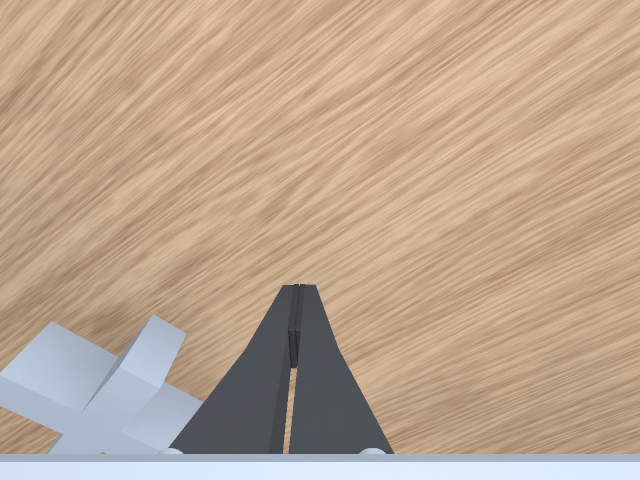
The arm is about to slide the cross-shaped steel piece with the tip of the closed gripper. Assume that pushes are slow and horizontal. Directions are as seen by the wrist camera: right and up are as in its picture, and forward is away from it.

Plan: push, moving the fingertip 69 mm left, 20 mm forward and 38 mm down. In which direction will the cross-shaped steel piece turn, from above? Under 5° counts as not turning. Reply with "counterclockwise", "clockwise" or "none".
counterclockwise
